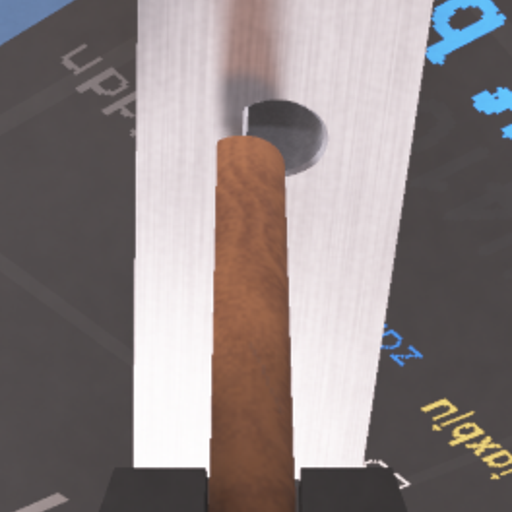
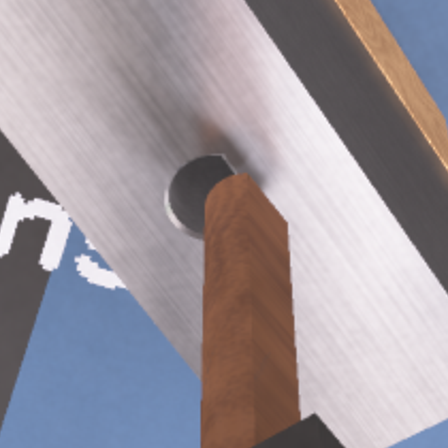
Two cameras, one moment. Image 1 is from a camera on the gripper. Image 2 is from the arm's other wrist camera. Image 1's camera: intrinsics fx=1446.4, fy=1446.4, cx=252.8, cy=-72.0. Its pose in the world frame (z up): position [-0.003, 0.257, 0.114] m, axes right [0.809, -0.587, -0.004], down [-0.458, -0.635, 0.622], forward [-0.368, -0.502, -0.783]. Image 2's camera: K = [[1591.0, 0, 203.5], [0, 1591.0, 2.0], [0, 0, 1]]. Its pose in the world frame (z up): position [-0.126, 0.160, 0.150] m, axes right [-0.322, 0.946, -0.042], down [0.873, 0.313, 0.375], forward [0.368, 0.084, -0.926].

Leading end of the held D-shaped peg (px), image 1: x=241, y=167
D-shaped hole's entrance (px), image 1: x=276, y=139
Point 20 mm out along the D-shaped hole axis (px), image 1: x=279, y=312
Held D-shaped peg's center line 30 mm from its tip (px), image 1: x=241, y=467
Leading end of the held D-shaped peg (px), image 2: x=247, y=210
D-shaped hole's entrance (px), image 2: x=215, y=198
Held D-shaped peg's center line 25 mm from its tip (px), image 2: x=252, y=397
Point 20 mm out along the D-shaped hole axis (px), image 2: x=217, y=337
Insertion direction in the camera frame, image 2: [0.00, -0.44, 0.90]
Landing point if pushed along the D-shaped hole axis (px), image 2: x=246, y=185
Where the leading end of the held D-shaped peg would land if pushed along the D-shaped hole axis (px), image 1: x=242, y=135
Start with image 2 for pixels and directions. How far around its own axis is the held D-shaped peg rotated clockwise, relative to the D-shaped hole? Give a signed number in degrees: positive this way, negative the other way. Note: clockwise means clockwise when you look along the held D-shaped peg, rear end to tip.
-3.0
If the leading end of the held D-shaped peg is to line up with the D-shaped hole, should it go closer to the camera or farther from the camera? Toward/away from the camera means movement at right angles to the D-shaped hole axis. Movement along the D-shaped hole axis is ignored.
Farther
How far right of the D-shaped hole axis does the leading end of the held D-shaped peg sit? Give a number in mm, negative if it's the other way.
3
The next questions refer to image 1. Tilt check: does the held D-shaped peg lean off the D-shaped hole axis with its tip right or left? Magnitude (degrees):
Left, 0.3 degrees
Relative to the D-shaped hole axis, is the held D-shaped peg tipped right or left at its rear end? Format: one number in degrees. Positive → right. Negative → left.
0.3
